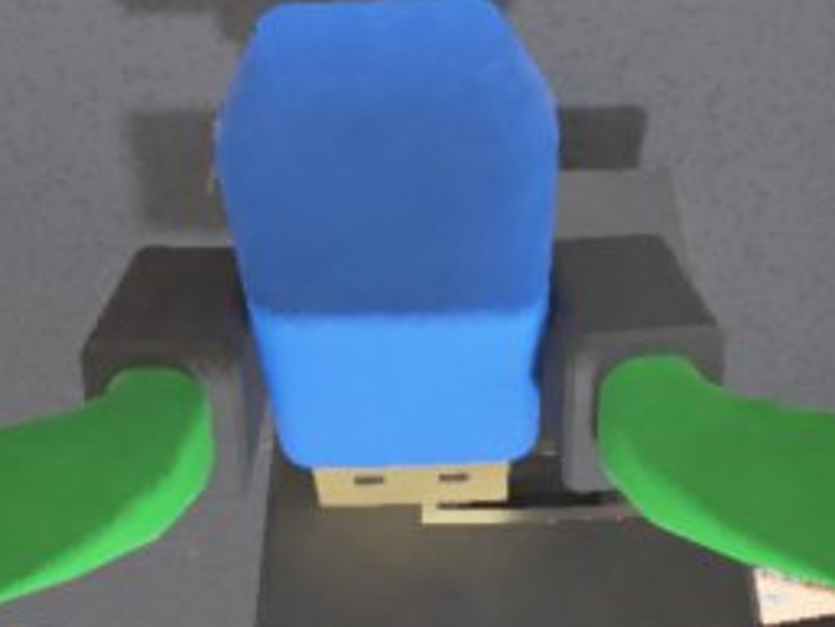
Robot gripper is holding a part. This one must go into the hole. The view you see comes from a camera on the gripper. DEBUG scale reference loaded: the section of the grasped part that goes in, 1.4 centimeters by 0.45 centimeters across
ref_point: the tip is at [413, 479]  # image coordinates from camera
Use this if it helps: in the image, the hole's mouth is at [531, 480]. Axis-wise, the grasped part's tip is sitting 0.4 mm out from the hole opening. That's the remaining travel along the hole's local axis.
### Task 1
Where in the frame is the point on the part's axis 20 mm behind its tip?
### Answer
[402, 336]
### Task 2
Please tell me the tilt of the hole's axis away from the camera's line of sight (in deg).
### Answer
28
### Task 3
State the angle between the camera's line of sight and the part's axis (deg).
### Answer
28
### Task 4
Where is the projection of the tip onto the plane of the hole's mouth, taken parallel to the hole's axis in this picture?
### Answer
[413, 482]
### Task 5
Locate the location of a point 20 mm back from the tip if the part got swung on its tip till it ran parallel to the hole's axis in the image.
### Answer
[411, 336]
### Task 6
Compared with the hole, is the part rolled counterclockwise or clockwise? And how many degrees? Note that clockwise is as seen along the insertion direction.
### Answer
2 deg counterclockwise
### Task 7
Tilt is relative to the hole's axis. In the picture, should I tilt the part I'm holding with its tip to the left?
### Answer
Yes
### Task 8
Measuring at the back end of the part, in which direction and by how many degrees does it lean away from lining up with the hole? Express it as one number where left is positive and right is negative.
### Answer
+2°
